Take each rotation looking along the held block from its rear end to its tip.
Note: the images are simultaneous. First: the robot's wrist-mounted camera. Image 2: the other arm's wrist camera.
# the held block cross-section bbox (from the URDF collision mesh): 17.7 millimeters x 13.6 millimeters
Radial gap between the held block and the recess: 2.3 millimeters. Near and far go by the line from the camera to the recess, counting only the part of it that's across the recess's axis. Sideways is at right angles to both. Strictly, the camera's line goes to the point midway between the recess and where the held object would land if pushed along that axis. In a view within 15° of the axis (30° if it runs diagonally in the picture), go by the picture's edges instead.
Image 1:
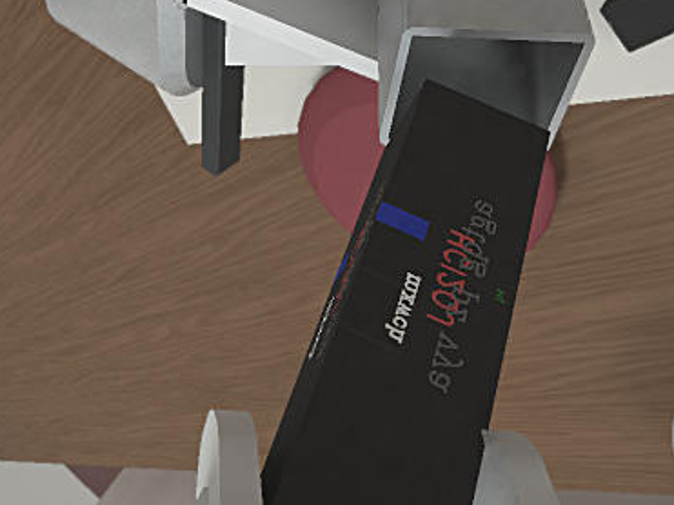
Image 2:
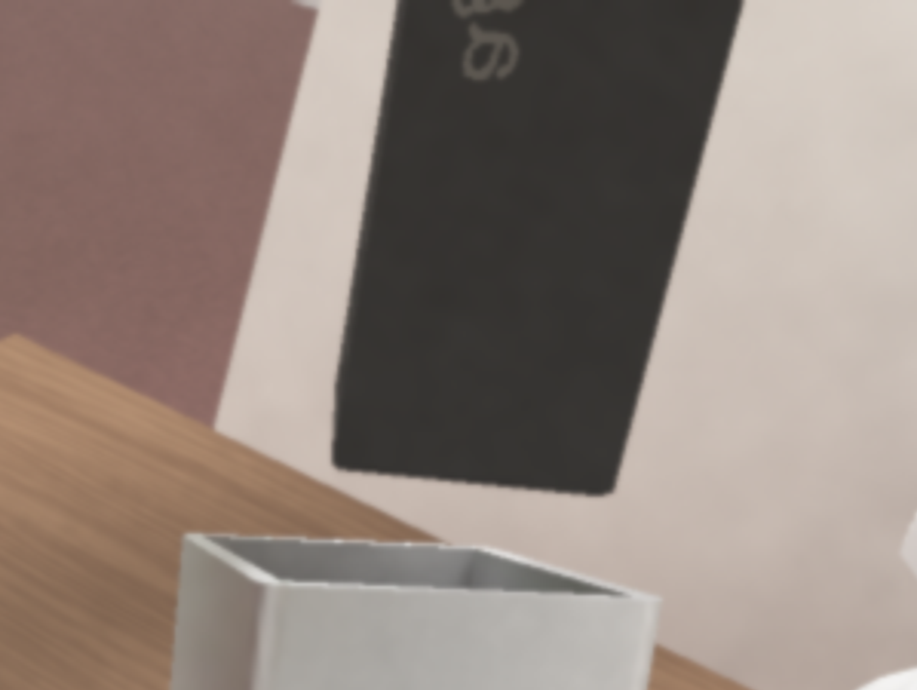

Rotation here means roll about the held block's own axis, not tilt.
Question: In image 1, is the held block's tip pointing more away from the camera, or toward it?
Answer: away
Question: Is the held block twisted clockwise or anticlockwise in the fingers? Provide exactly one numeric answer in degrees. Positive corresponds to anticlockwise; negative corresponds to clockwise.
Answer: -6
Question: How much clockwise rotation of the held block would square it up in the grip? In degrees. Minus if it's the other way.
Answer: -6
